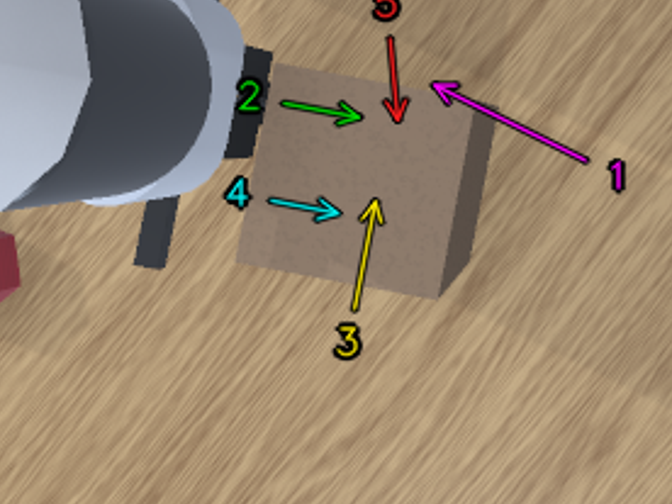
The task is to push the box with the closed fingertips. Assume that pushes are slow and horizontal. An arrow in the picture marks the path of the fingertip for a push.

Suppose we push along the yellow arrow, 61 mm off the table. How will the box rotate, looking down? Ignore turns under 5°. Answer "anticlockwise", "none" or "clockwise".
none
